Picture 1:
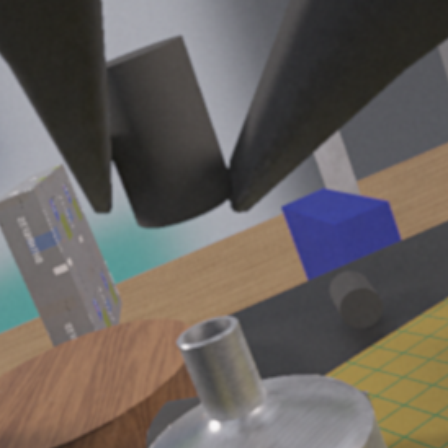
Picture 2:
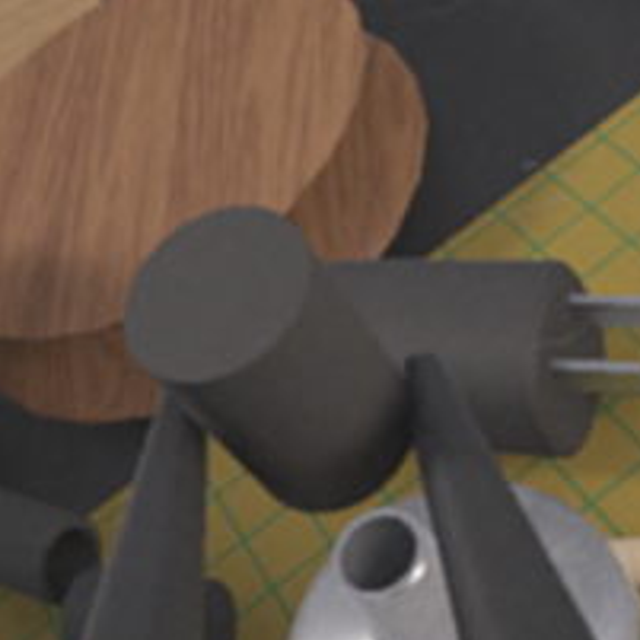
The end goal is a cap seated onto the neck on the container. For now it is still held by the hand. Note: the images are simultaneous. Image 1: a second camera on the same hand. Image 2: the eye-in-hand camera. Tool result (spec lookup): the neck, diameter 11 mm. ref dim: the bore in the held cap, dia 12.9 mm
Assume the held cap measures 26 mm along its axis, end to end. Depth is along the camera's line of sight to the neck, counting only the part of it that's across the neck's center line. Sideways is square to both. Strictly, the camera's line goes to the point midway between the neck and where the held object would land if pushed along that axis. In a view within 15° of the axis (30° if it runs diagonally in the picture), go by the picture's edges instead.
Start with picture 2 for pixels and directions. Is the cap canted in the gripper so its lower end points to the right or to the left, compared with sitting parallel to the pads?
right
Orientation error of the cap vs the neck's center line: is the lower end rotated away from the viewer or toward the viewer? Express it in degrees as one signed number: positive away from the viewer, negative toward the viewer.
6
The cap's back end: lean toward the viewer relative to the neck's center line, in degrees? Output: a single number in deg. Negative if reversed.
6
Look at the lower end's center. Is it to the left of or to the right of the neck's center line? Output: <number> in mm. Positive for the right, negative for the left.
4.0
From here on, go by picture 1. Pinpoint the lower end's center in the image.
(185, 207)
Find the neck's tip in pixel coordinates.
(206, 330)
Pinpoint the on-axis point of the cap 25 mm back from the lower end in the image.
(131, 59)
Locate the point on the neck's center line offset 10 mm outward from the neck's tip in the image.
(185, 277)
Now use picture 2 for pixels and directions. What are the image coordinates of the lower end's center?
(333, 432)
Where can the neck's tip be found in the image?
(378, 553)
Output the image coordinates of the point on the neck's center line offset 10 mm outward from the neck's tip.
(339, 505)
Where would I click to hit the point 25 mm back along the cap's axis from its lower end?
(218, 294)
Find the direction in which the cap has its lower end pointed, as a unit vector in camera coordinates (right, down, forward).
[0.41, 0.57, 0.72]
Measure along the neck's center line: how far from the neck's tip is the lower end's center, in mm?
21.0 mm
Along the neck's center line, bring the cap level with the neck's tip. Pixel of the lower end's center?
(417, 540)
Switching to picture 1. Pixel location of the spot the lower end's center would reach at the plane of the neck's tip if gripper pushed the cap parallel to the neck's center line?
(231, 321)
